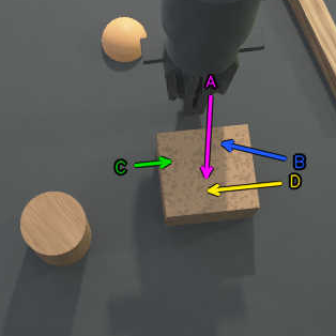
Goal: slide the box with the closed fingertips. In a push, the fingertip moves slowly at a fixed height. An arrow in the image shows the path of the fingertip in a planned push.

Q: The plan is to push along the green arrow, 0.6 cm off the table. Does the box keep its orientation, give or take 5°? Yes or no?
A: No

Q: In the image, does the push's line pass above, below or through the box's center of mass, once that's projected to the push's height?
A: Above it

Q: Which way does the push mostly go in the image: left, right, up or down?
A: right

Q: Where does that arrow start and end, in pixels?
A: From (135, 165) to (169, 161)
